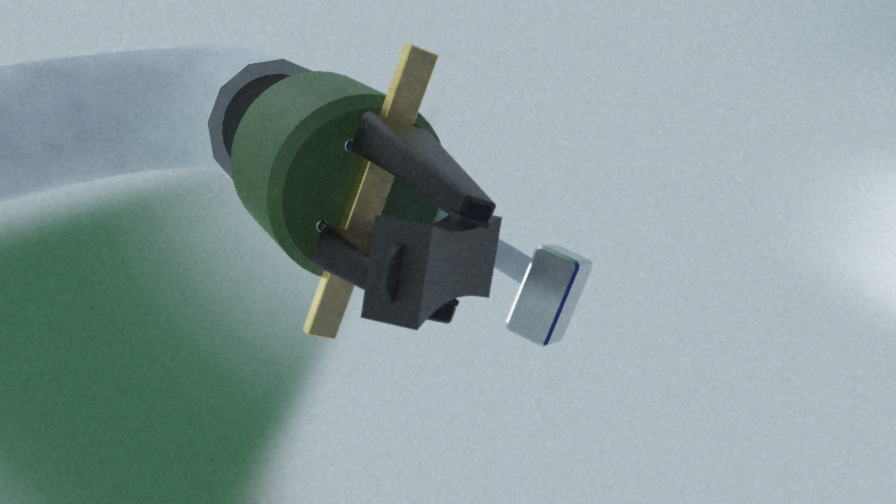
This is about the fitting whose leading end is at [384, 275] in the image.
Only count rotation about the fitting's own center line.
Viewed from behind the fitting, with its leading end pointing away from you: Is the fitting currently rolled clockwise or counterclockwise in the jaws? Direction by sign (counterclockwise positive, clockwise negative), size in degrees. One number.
-12

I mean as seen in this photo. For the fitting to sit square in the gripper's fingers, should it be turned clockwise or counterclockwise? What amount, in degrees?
12° clockwise
